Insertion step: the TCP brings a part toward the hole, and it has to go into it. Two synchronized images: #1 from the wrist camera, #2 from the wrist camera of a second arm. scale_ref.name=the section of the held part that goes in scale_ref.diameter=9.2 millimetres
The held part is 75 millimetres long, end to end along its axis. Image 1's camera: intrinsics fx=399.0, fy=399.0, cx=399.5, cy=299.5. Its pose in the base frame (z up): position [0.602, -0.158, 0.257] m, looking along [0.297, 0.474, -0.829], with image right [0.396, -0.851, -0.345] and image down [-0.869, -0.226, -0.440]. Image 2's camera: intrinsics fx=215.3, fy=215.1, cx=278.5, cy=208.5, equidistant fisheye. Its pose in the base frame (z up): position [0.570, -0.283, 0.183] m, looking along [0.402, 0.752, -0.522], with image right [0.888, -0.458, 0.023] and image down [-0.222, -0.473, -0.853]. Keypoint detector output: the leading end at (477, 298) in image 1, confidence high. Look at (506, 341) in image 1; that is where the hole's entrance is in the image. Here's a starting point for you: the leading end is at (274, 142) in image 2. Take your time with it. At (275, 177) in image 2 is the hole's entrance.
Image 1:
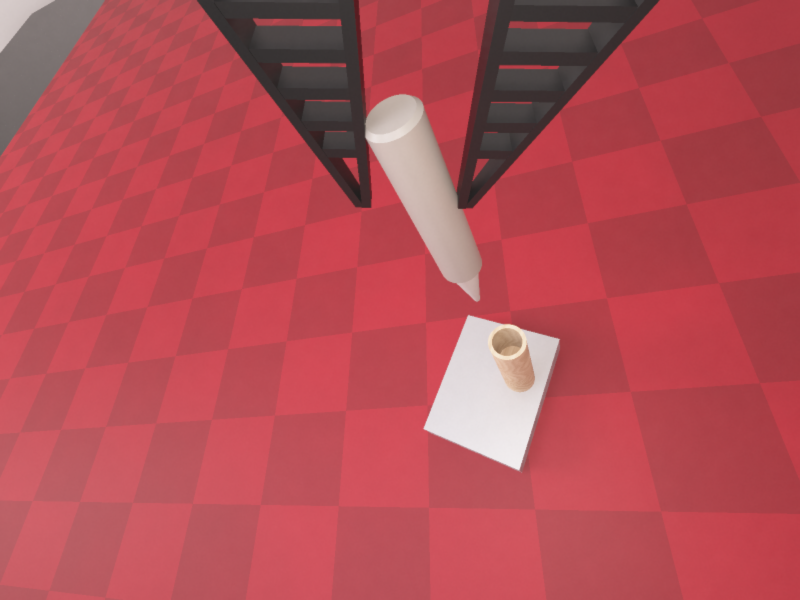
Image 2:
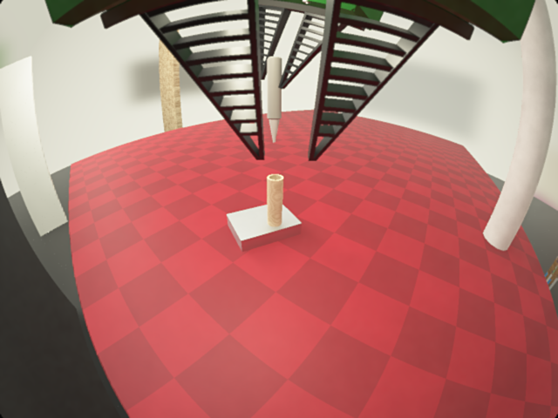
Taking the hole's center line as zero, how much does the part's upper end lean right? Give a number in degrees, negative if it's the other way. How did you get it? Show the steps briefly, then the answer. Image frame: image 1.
Leading end at (477, 298)
50 mm back along its center line: (431, 202)
If it were straight, that would be at (437, 203)
The difference has a component of 4.8 px left
At about 4.37 px/mm, that's 4.8 / 4.37 = 1.1 mm
Its upper end leans asin(1.1 / 50) = 1° that way, so its leading end points right
Answer: -1

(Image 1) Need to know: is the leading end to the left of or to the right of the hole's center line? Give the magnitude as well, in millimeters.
Left, 4.4 mm

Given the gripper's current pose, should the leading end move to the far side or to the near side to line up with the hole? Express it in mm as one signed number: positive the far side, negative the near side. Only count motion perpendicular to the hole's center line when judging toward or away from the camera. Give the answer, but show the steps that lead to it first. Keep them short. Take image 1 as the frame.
Image 1: leading end at (477, 298), hole at (506, 341)
Image 2: leading end at (274, 142), hole at (275, 177)
Let g be the gap along the axis, d the offset away from image 1's camera, and s the offset to the right in image 1
s ≈ -4.4 mm
In image 1 it looks 16.4 mm out along the axis: 0.37 g + 0.93 d + 0.03 s = 16.4
In image 2 it looks 31.2 mm out along the axis: 0.92 g + 0.35 d - 0.17 s = 31.2
Solving: g = 31.0 mm, d = 5.4 mm
Answer: -5.4

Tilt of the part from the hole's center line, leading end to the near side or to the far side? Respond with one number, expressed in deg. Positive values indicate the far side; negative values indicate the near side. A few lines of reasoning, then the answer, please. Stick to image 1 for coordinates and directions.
If it were straight, the part would be seen about 29° from end-on
It's seen about 30° from end-on
Its upper end leans 30 - 29 = 1° to the far side, so its leading end points to the near side
Answer: -1

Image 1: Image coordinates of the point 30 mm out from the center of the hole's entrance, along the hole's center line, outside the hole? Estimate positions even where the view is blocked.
(495, 309)

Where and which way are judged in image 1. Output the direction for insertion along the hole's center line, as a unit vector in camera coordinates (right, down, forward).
[0.35, 0.44, 0.83]

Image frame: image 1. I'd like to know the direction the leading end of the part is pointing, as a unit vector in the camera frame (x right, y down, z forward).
[0.37, 0.45, 0.81]

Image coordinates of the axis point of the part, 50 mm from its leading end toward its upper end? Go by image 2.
(274, 85)

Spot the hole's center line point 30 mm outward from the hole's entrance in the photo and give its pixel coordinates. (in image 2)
(275, 145)

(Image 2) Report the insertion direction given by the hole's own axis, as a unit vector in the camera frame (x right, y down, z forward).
[-0.02, 0.85, 0.52]

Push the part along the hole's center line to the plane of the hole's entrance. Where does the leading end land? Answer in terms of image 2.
(273, 174)

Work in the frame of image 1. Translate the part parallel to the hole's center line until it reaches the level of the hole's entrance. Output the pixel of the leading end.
(491, 333)

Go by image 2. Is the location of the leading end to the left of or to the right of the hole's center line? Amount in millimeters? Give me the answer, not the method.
Left, 1.5 mm
